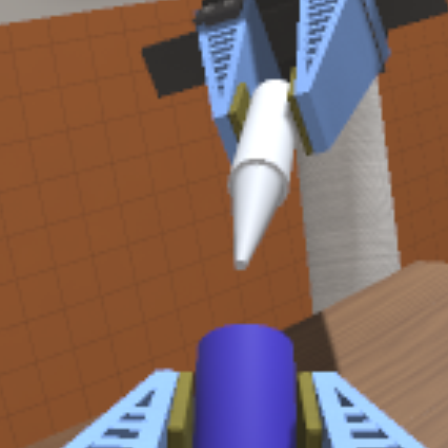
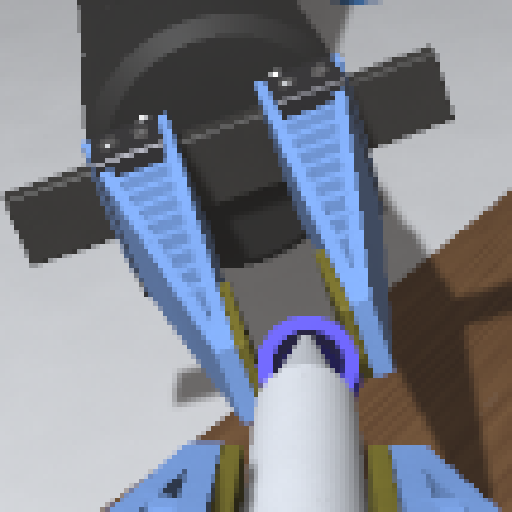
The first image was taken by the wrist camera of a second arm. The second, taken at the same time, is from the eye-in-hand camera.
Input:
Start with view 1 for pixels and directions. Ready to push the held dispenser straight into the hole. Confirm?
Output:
Not yet. Tilt the held dispenser's tail end 6° to the left and 19° toward the viewer, pivoting on its tip. Move the held dispenser 0.9 mm to the right and 2.7 mm away from the viewer. Then push it straight in.
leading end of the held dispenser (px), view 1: [240, 265]
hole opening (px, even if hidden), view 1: [245, 351]
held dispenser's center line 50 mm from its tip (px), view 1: [264, 155]
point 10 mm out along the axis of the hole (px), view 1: [245, 306]
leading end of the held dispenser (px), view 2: [306, 342]
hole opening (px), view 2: [308, 365]
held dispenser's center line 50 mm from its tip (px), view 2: [305, 456]
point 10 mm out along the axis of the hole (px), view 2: [307, 362]
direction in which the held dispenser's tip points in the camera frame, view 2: [0.00, 0.00, 1.00]
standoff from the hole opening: 17.8 mm
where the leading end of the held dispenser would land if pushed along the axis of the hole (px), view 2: [307, 349]
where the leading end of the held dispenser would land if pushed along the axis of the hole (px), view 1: [240, 343]

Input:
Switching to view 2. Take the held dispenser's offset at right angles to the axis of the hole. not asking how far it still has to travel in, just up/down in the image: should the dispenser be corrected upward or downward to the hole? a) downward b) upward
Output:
a

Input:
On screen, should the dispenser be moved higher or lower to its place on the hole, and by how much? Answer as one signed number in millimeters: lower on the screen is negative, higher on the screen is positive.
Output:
-2.8 mm
